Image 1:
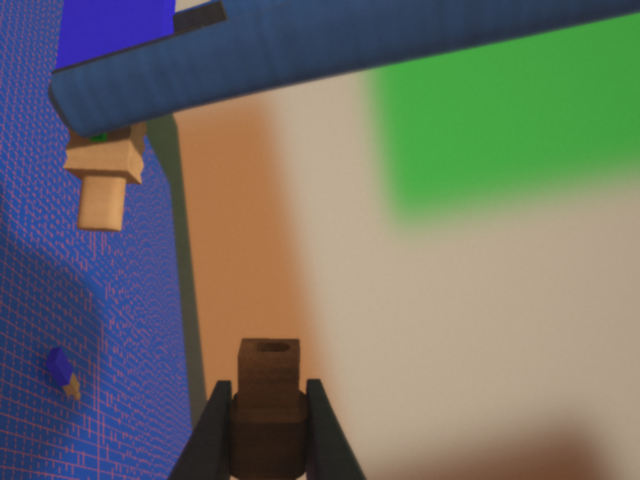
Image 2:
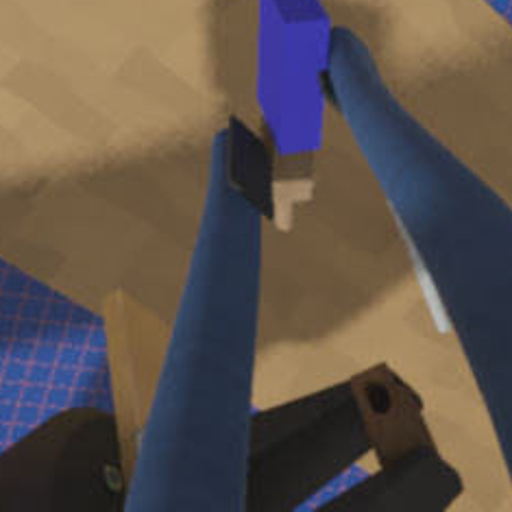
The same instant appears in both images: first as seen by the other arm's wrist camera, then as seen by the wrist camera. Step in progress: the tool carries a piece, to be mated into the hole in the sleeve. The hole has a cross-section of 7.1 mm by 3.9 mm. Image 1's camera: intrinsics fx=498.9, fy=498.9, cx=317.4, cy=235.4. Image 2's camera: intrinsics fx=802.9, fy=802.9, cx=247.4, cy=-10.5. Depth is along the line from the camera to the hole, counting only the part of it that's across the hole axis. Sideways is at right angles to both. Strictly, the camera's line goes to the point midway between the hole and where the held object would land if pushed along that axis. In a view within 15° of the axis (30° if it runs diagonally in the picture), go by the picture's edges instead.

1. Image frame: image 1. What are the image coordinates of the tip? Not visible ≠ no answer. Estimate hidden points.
(98, 229)
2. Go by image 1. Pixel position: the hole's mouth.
(270, 347)
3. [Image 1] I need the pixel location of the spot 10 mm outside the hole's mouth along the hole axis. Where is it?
(270, 292)
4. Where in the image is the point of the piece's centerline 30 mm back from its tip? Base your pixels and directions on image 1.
(117, 55)
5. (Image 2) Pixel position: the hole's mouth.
(377, 395)
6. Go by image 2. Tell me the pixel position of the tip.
(282, 218)
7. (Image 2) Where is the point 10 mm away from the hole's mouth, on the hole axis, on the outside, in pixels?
(360, 365)
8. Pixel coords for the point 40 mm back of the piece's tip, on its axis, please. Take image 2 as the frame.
(291, 43)
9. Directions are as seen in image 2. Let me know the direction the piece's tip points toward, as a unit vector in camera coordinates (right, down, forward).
[-0.01, 0.87, 0.49]
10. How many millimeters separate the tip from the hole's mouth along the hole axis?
21 mm
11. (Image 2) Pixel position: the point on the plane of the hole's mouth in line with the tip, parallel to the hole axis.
(317, 281)
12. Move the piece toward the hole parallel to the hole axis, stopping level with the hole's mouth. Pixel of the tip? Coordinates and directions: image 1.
(106, 352)
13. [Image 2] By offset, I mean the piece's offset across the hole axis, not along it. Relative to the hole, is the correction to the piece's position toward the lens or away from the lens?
Toward the lens
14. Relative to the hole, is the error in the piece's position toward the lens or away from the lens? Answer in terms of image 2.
Away from the lens
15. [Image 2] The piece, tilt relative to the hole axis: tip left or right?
Left
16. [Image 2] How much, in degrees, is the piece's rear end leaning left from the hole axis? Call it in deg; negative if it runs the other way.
-23
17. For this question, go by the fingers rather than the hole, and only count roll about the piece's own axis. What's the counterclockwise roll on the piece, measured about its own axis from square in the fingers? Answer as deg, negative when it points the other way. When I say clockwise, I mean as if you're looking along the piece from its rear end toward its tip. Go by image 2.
-1
